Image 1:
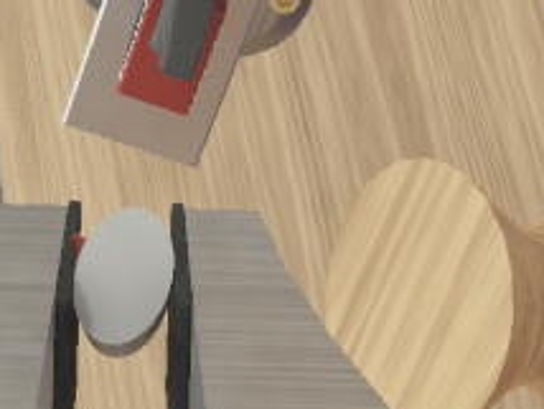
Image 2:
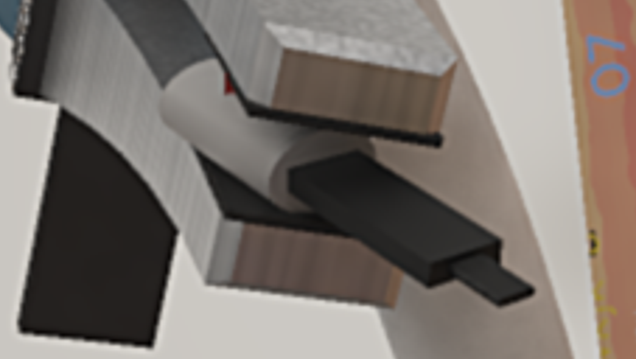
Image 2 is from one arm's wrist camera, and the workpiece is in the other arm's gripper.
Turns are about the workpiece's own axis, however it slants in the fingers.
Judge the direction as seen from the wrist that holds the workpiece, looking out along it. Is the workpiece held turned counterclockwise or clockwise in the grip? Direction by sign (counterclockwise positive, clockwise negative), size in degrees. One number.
-15
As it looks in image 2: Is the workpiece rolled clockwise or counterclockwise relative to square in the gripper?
Counterclockwise
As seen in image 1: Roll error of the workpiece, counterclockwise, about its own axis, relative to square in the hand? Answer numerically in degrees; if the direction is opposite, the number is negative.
-15
